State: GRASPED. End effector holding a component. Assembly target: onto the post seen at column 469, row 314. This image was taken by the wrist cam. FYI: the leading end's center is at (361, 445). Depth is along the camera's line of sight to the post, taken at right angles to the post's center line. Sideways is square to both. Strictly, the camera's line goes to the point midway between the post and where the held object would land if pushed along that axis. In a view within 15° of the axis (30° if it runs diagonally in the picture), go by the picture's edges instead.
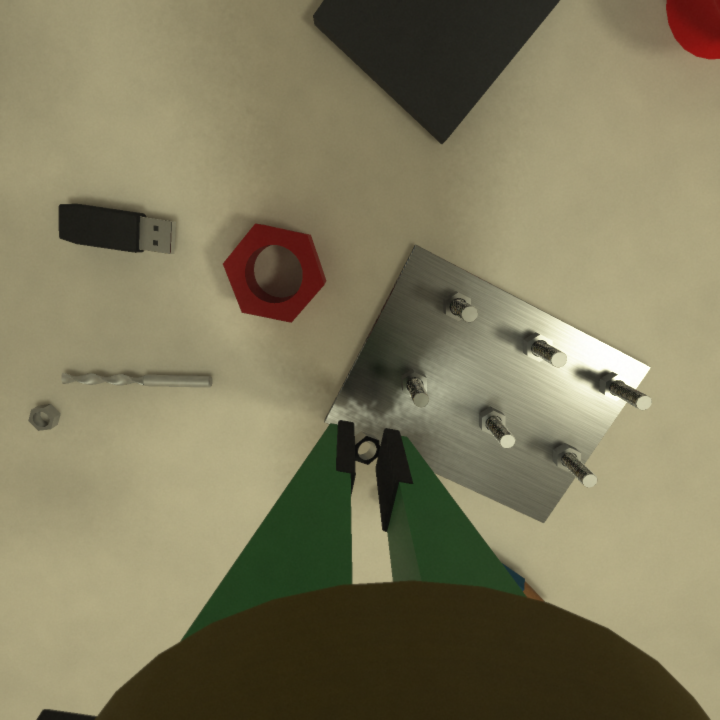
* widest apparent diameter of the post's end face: 17 px
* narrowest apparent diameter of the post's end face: 16 px
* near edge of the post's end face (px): (466, 306)
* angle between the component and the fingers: 21 degrees
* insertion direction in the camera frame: [0.00, -0.26, 0.97]
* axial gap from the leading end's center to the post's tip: 6.9 mm
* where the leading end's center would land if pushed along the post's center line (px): (361, 437)
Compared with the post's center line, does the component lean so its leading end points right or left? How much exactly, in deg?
20 degrees left
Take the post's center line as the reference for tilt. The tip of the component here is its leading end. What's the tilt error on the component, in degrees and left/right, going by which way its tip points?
20° left
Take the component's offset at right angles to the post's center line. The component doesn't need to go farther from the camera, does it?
No, it doesn't.
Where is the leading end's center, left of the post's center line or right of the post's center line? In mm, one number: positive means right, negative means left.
-53.5
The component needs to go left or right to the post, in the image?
Right
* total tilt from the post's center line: 21 degrees
